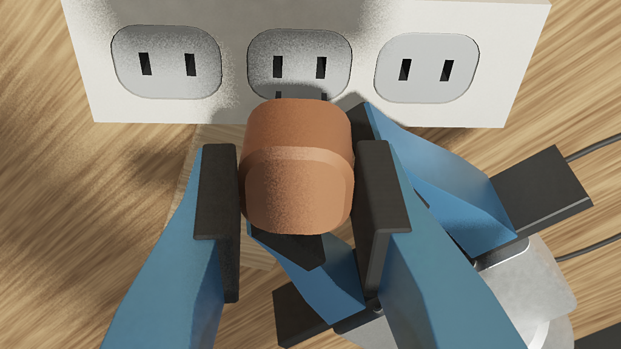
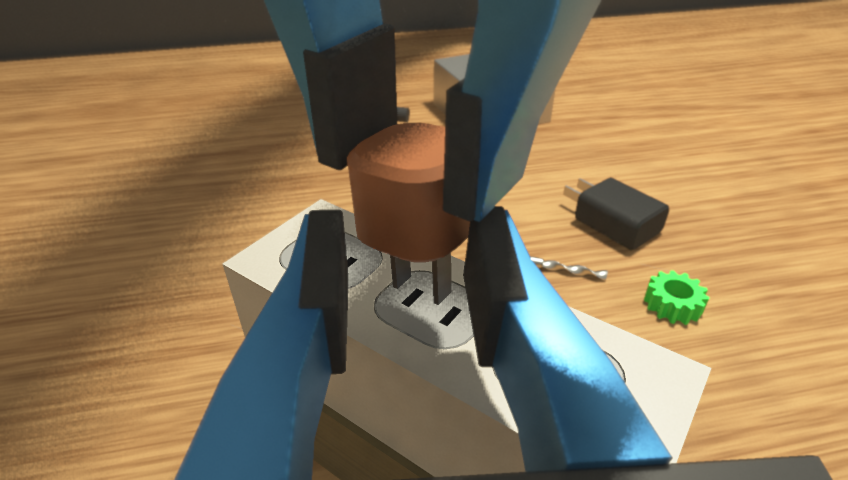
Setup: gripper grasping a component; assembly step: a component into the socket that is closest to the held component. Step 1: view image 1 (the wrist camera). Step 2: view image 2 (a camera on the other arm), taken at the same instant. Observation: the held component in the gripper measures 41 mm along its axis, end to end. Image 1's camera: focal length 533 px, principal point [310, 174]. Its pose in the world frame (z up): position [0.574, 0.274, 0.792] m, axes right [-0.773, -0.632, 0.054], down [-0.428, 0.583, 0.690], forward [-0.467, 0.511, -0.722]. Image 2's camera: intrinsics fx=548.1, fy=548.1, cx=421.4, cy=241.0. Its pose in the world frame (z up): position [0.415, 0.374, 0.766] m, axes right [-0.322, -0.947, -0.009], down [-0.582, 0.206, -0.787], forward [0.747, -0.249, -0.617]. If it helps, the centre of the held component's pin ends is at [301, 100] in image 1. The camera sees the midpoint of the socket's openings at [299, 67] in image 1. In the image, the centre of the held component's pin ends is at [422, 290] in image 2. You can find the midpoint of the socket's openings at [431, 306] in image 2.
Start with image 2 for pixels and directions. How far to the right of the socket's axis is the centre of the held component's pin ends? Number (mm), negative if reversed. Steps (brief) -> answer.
Tip at [422, 290], socket at [431, 306]
Gap along the axis ≈ 9.9 mm
Pushed straight in, it lands at [422, 317]
Its miss has a component of 8.9 px to the left
Scale that way ≈ 3.65 px/mm
Offset = 8.9 / 3.65 = 2.4 mm
Answer: -2.4
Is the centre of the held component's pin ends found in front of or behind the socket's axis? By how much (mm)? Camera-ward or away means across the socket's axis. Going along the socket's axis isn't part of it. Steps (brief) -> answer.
Image 2: tip at [422, 290], socket at [431, 306]
Image 1: tip at [301, 100], socket at [299, 67]
Let g be the gap along the axis, d the offset away from image 2's camera, and s the offset to the right in image 2
s ≈ -2.5 mm
In image 2 it looks 4.1 mm out along the axis: 0.71 g + 0.71 d + 0.01 s = 4.1
In image 1 it looks 9.3 mm out along the axis: 0.54 g - 0.74 d - 0.41 s = 9.3
Solving: g = 9.8 mm, d = -4.0 mm
Answer: 4.0 mm in front
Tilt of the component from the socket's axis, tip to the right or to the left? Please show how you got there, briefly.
Tip at [422, 290]
30 mm back along its center line: [416, 188]
If it were straight, that would be at [420, 193]
The difference has a component of 4.6 px to the left
At about 4.38 px/mm, that's 4.6 / 4.38 = 1.1 mm
Its tail end leans asin(1.1 / 30) = 2° that way, so its tip points to the right
Answer: Right
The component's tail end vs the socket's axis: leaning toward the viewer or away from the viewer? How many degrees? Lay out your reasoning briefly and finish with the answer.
If it were straight, the component would be seen about 47° from end-on
It's seen about 52° from end-on
Its tail end leans 52 - 47 = 5° away from the viewer, so its tip points toward the viewer
Answer: 5° away
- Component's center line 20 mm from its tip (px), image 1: [298, 143]
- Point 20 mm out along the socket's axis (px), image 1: [302, 108]
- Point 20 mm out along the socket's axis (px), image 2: [431, 250]
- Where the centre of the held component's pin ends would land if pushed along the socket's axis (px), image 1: [299, 81]
